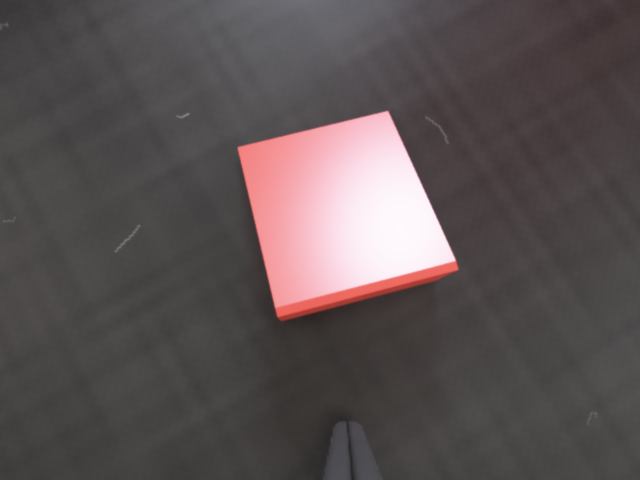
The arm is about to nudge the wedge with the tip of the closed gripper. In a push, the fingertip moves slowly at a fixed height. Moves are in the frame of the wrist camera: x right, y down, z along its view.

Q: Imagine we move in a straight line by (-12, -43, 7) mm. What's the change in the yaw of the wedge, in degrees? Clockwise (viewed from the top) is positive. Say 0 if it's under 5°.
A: 27
